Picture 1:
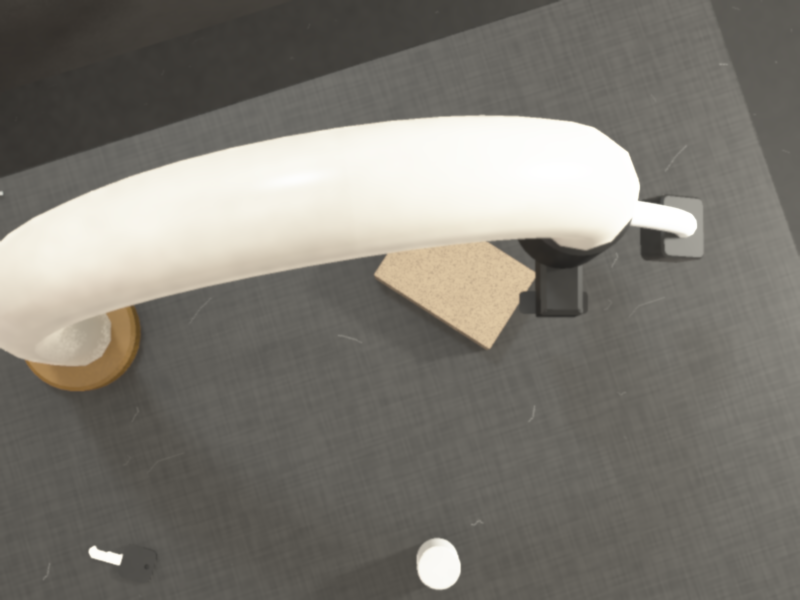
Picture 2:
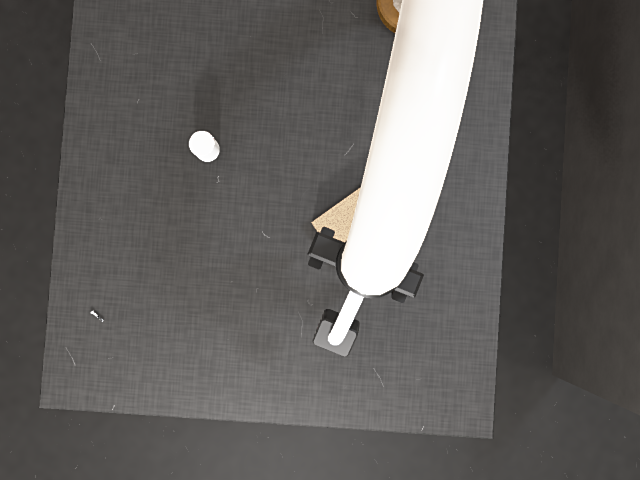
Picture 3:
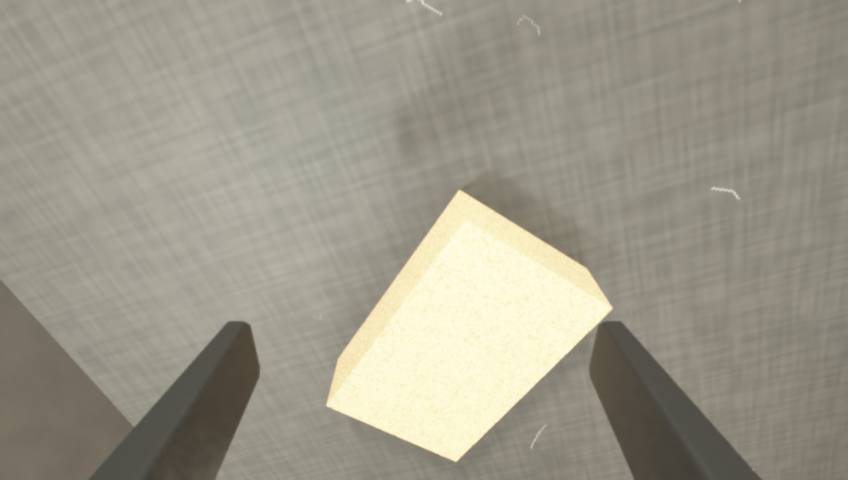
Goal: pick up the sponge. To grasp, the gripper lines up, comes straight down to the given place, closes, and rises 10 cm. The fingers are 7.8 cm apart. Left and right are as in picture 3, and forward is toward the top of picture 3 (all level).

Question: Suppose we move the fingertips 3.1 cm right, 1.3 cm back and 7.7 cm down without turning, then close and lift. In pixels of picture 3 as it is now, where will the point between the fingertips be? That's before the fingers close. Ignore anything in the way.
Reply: [501, 243]

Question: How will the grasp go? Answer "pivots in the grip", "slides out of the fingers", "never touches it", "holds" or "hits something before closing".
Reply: slides out of the fingers

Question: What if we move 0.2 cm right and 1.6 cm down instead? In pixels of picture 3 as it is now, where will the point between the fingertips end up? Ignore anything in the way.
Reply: [431, 305]
